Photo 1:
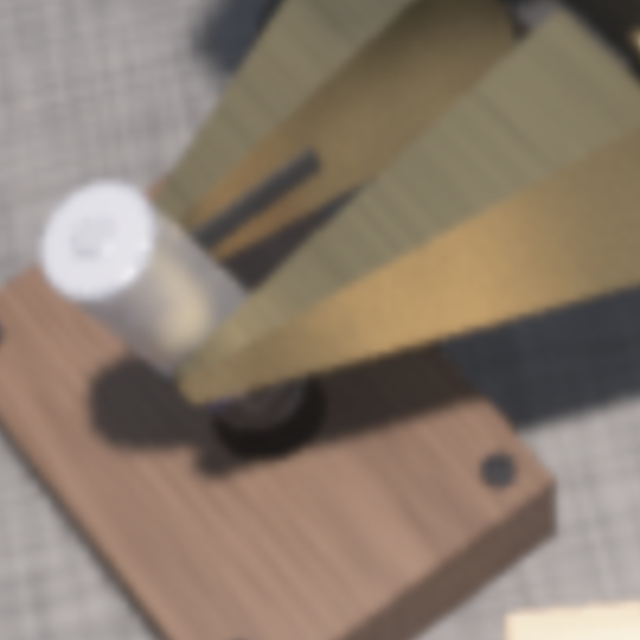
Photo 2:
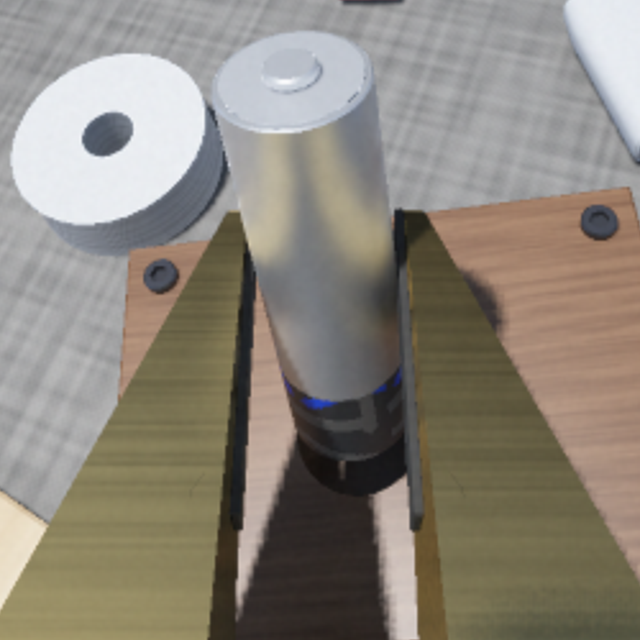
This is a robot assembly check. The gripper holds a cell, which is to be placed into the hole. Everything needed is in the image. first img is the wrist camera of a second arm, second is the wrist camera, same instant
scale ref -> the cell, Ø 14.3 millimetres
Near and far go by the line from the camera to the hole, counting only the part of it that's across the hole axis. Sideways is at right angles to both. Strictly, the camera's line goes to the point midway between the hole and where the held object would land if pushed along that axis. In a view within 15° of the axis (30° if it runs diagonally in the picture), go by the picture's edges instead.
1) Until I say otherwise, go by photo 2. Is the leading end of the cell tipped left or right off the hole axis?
Left

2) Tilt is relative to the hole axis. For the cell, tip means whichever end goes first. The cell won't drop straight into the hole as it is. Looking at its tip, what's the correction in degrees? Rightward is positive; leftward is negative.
+8.8°

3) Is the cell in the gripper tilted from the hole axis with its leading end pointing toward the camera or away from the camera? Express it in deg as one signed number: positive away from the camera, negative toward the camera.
-13.5

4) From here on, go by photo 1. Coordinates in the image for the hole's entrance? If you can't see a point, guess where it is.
(268, 410)

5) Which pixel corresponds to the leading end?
(258, 378)

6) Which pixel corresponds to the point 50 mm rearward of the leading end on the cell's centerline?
(95, 239)

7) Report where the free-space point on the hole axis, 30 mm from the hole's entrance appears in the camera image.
(240, 305)

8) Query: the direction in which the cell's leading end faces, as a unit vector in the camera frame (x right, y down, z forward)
[0.26, 0.22, 0.94]

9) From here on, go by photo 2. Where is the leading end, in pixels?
(352, 407)

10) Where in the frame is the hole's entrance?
(358, 429)

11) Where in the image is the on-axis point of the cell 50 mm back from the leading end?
(291, 75)

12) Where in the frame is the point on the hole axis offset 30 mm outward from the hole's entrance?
(316, 343)

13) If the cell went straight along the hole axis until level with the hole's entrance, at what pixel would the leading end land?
(362, 428)

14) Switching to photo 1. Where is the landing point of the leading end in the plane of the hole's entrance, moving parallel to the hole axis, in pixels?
(266, 407)
